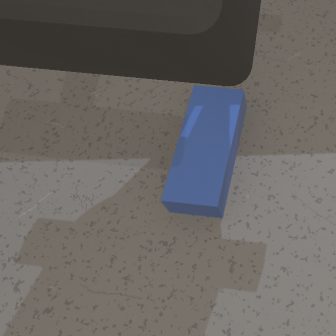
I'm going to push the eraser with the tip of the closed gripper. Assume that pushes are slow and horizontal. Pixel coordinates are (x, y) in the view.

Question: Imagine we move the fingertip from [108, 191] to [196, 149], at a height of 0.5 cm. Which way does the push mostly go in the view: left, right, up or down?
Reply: right

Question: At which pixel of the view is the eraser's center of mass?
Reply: [207, 149]

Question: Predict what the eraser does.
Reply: It slides along with almost no turn.
